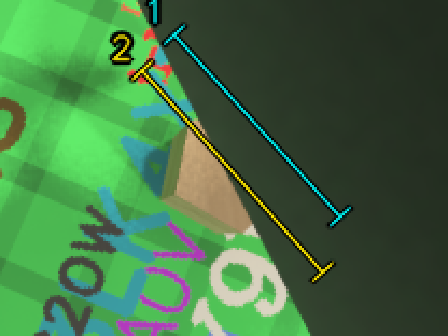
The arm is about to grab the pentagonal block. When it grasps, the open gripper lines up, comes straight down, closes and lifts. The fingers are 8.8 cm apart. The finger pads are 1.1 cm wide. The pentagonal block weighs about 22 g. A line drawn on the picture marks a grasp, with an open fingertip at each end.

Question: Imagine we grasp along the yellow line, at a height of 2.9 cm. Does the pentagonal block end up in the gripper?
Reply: Yes
